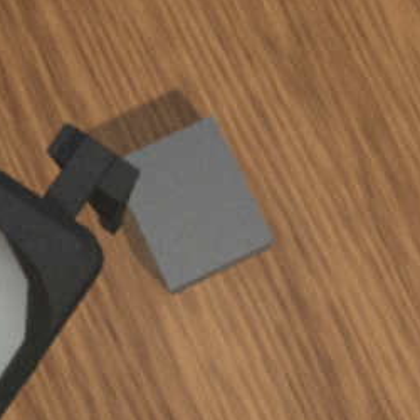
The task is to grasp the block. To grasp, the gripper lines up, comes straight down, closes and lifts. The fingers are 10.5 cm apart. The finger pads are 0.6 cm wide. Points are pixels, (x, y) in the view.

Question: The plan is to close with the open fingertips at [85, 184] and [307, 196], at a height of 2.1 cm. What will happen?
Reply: It's held firmly, and lifts cleanly.
